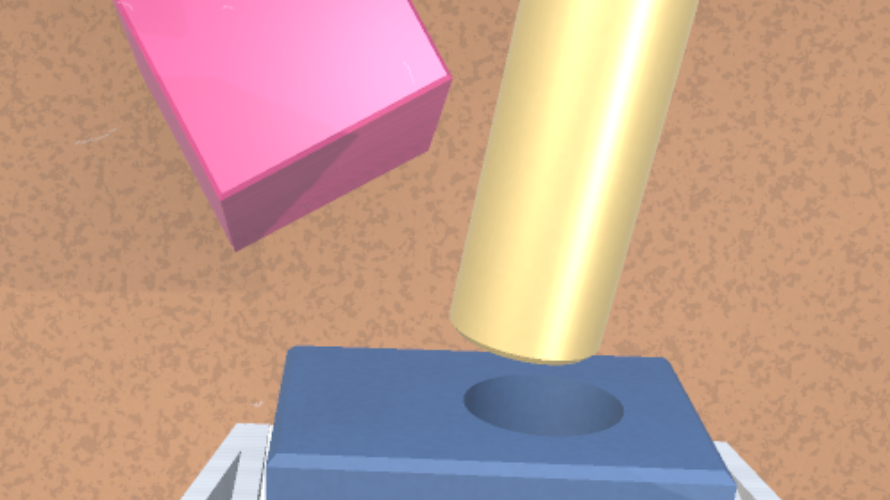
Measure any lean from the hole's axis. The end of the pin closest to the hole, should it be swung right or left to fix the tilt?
It should be swung right.
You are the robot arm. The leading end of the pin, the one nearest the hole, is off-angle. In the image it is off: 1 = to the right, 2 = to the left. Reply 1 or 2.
2
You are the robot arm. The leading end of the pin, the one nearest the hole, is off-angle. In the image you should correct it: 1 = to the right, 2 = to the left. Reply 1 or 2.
1
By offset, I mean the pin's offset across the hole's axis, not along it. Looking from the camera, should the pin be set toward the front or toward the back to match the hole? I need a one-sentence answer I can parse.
It should be set toward the back.
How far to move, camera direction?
4.0 mm away from the camera.
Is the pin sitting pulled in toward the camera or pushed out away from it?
Pulled in toward the camera, 4.0 mm.
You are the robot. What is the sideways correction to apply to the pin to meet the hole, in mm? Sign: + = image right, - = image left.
+2.4 mm
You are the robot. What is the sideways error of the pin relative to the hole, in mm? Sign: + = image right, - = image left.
-2.4 mm
